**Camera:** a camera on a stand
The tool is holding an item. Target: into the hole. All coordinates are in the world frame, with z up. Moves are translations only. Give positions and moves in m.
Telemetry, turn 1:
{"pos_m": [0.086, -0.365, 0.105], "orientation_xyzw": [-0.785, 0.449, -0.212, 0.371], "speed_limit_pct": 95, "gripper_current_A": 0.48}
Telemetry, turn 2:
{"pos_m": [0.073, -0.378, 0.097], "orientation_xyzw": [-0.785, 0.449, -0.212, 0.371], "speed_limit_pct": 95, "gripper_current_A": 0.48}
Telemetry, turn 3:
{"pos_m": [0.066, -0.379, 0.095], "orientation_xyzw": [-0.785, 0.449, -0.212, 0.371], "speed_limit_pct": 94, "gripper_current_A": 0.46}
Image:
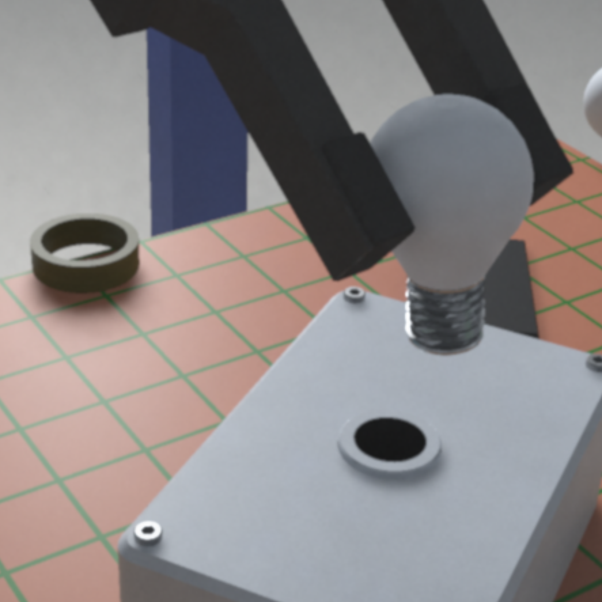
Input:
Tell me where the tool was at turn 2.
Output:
[0.073, -0.378, 0.097]
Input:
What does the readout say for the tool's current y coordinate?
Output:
-0.379
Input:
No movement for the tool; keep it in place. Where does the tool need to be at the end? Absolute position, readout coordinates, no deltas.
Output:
[0.066, -0.379, 0.095]
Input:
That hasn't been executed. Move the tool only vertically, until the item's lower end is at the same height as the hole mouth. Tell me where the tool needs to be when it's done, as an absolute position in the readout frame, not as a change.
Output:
[0.066, -0.379, 0.064]
